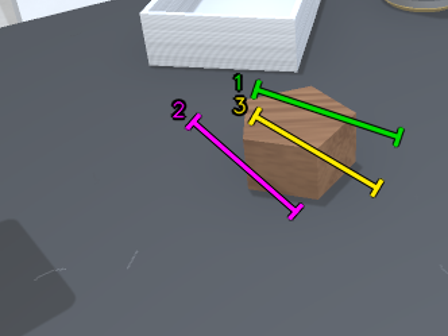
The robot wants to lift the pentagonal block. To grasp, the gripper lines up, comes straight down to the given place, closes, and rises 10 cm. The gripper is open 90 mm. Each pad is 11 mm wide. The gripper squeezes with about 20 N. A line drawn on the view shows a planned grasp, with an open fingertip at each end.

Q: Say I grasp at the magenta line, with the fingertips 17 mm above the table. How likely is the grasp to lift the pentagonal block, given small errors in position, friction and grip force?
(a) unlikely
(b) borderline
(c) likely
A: a
